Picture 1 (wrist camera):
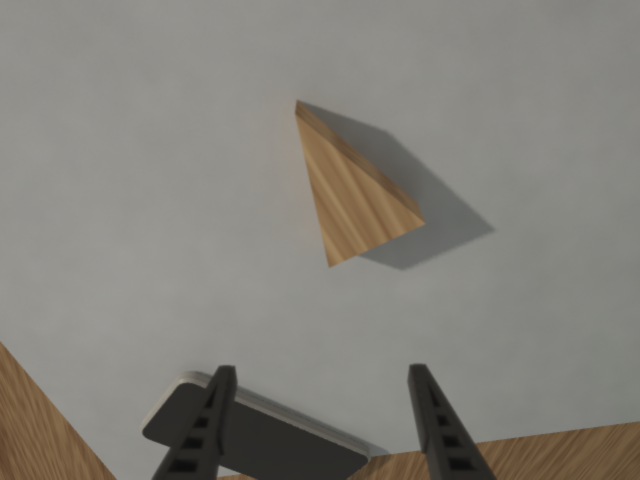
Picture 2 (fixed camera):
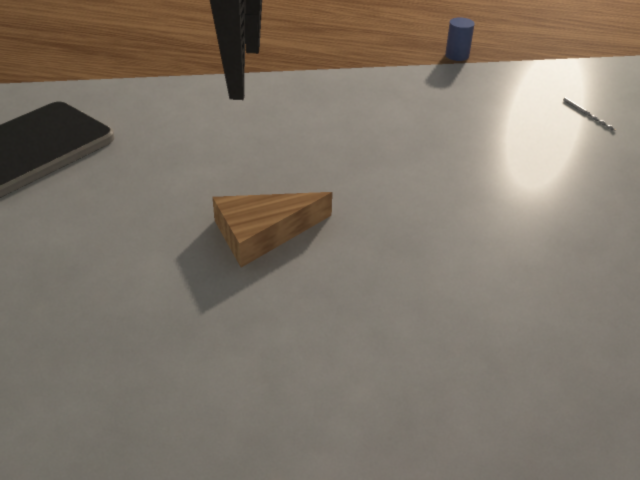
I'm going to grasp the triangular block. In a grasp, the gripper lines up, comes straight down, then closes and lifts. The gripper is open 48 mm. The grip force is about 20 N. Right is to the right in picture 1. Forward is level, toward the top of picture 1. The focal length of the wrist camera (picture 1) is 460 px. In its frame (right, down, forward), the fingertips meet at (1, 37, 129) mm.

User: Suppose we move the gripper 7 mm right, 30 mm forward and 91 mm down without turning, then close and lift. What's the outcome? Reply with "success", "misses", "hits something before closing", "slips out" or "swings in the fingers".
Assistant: success

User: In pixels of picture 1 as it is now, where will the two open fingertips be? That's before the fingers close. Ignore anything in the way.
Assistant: (279, 148) and (395, 147)
